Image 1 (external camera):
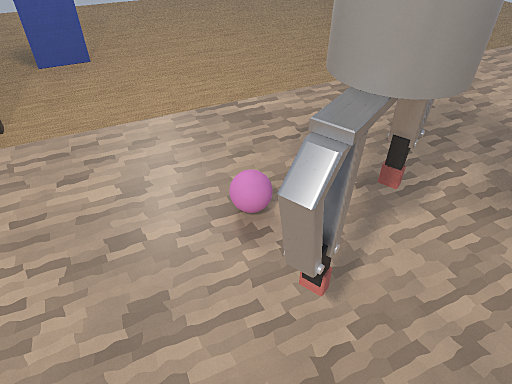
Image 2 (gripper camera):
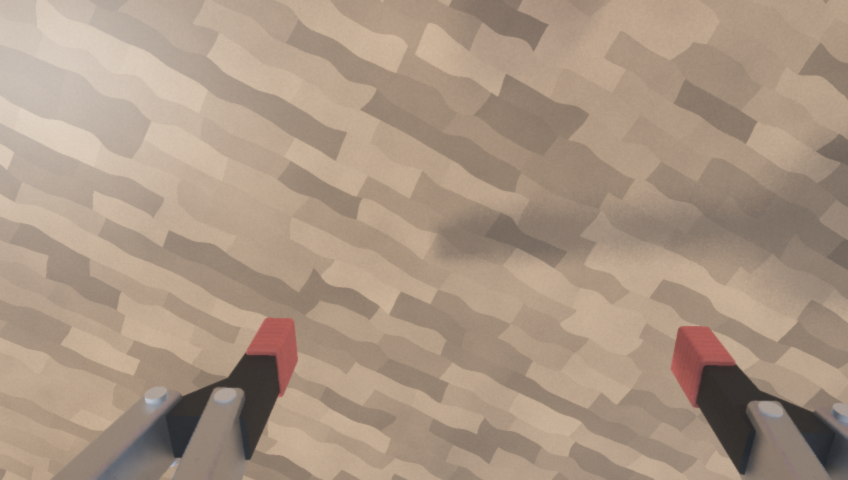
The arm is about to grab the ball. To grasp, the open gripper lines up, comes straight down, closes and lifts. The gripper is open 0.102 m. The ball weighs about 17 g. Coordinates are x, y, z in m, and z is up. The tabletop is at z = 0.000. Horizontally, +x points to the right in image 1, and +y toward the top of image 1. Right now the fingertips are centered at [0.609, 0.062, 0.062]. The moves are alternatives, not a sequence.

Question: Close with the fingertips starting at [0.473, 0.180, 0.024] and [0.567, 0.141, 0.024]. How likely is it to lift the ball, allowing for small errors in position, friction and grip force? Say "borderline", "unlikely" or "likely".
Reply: borderline

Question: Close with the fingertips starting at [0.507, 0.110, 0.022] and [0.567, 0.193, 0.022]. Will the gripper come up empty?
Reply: No
